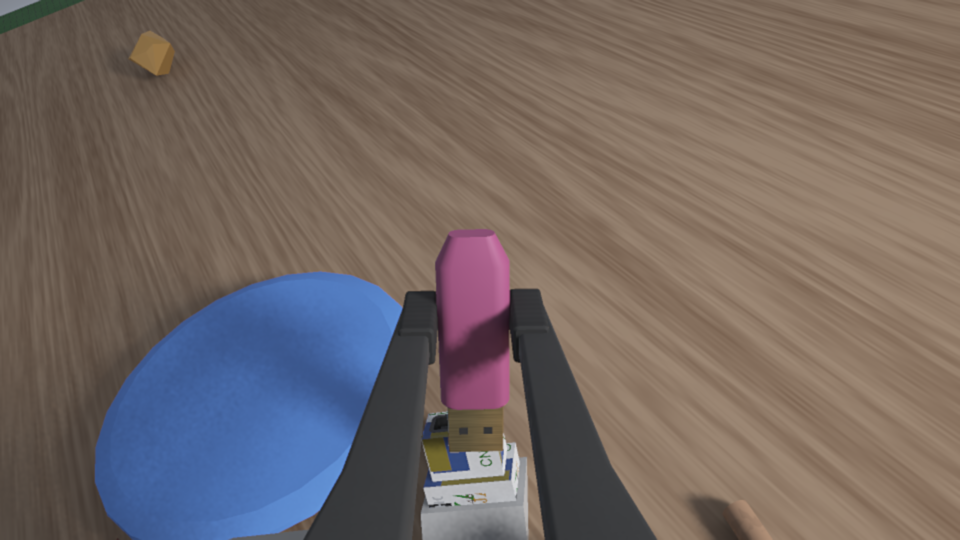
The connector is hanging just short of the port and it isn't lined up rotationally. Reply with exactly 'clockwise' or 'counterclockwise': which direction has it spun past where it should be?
counterclockwise

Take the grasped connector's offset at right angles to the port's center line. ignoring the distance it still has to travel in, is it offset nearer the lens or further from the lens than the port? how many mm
nearer the lens, 14.3 mm

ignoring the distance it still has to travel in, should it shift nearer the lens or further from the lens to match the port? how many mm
further from the lens, 14.3 mm

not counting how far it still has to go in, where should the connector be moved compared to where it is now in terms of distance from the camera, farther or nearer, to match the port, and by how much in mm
farther, 14.3 mm

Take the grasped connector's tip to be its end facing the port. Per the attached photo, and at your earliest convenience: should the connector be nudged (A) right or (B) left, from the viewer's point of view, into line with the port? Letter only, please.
B

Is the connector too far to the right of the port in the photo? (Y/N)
Y

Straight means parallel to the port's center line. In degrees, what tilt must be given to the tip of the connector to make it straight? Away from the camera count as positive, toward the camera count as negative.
-2°

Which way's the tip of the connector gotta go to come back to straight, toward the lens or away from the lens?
Toward

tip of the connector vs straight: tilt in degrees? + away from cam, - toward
+2°

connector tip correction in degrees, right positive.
10
